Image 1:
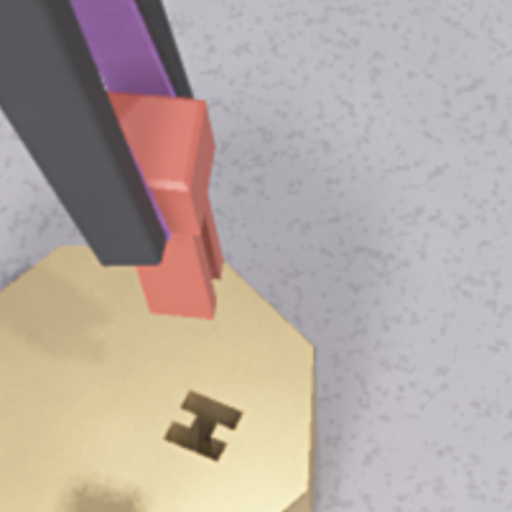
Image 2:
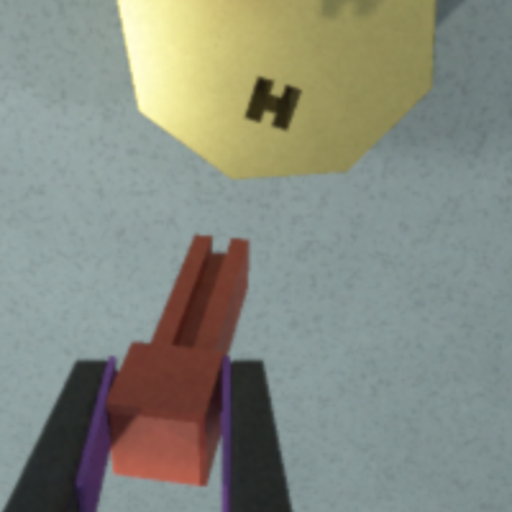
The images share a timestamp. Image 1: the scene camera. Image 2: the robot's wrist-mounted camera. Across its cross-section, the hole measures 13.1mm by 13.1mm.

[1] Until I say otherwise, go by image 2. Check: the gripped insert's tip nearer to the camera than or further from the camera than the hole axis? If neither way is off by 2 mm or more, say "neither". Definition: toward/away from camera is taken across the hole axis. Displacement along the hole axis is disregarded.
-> further
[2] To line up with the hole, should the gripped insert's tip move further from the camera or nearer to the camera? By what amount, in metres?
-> nearer, 0.0031 m
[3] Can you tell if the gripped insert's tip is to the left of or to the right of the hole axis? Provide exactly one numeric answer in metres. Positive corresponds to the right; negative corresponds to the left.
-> -0.0086
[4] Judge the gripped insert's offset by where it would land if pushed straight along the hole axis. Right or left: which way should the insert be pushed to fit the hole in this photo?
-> It should be pushed to the right.
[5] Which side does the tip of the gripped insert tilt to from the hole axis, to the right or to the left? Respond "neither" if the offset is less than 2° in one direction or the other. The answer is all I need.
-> right
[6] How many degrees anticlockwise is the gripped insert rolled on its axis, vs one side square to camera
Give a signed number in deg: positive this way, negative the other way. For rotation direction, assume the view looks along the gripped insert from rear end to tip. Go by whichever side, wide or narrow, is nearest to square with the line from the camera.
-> 16.7
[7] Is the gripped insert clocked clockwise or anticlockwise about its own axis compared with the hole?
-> anticlockwise
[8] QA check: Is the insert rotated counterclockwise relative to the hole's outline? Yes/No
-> Yes
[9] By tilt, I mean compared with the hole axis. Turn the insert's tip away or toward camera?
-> toward
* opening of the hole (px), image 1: [203, 425]
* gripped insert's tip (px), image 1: [187, 288]
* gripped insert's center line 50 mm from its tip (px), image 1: [154, 167]
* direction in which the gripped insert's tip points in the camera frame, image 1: [0.06, 0.48, 0.87]
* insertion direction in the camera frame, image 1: [0.01, 0.57, 0.82]
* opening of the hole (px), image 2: [273, 104]
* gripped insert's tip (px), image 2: [222, 258]
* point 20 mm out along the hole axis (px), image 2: [270, 137]
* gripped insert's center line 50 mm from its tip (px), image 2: [170, 407]
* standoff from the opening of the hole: 0.0739 m
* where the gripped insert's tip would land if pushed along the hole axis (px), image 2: [242, 111]
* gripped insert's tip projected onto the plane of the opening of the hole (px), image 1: [207, 463]
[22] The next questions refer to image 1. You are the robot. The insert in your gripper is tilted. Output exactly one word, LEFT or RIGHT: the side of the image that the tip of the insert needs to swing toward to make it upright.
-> LEFT
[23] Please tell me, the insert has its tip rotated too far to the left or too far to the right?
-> Too far to the right.
